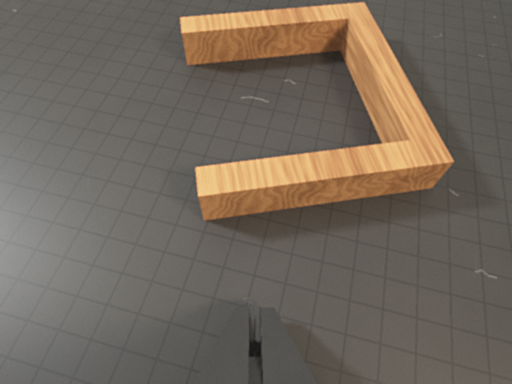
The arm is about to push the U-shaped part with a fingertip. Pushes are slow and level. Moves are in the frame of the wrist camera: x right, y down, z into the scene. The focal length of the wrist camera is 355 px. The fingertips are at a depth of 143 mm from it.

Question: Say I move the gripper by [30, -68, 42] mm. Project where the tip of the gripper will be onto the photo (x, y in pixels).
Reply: [311, 154]

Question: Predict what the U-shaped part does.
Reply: It slides along with almost no turn.
